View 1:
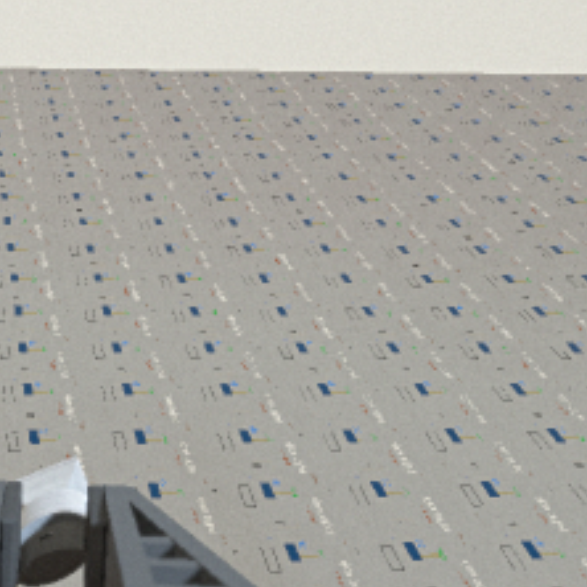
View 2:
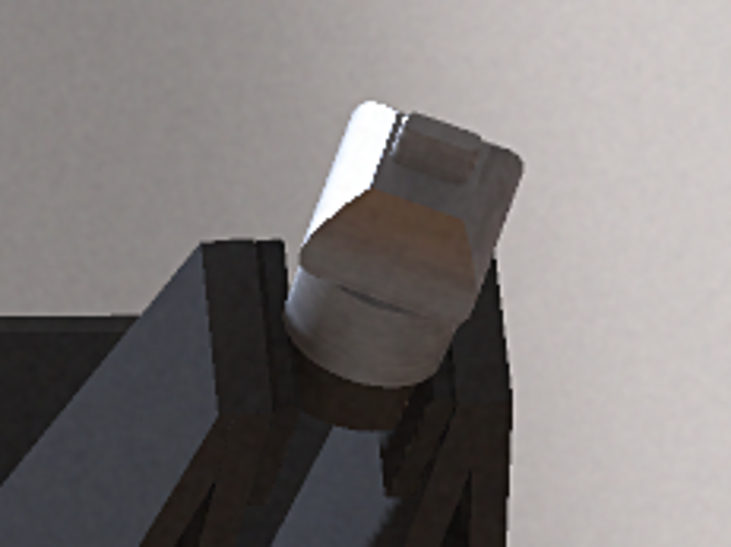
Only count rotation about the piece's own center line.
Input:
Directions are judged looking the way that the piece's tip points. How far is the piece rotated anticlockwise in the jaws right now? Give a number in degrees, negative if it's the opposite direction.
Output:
25
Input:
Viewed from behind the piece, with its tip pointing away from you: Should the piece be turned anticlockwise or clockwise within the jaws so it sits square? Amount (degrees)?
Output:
clockwise, 25 degrees
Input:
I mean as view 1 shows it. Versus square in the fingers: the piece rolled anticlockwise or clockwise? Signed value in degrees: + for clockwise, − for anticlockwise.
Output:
-25
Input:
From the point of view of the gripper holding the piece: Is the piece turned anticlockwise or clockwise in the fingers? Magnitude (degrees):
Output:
anticlockwise, 25 degrees
